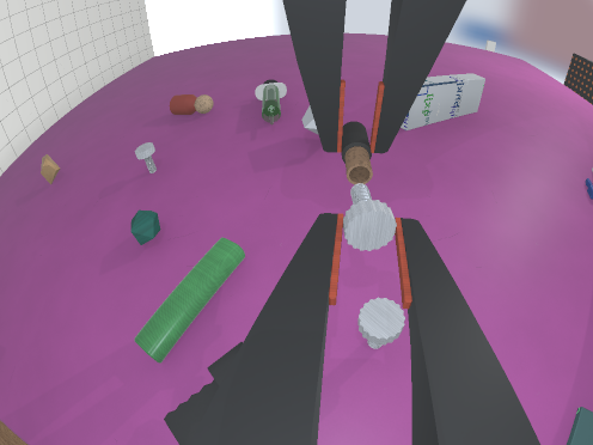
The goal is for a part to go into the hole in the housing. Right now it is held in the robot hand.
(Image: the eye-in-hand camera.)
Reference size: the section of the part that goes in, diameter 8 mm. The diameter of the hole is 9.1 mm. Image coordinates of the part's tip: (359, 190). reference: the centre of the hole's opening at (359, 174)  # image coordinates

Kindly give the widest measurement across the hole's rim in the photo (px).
21 px

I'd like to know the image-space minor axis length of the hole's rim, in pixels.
17 px

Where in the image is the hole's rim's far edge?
(360, 182)

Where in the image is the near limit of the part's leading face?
(358, 183)

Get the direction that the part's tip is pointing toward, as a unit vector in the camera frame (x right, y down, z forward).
[-0.13, -0.66, 0.74]

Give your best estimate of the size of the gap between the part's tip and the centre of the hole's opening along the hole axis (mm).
6 mm

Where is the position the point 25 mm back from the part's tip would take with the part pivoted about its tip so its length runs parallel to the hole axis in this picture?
(365, 233)

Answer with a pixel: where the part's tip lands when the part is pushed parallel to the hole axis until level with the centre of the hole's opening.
(358, 181)

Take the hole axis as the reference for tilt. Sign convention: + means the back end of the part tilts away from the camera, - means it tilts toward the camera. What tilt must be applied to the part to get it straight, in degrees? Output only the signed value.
+5

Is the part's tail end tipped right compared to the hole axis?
yes

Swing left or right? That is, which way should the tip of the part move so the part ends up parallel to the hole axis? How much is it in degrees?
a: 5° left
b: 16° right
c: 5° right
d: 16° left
c

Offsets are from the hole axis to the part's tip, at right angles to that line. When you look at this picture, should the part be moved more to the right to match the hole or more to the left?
right

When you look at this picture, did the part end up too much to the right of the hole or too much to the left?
left

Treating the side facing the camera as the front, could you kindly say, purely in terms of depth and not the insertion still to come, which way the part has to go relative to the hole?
Toward the front
